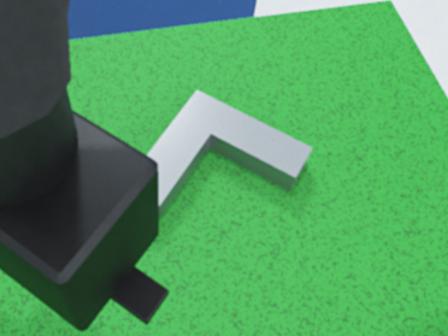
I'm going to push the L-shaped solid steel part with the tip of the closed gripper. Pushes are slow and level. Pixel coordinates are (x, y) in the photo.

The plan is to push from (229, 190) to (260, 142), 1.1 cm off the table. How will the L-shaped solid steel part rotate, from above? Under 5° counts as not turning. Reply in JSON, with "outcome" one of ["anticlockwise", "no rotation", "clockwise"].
{"outcome": "anticlockwise"}
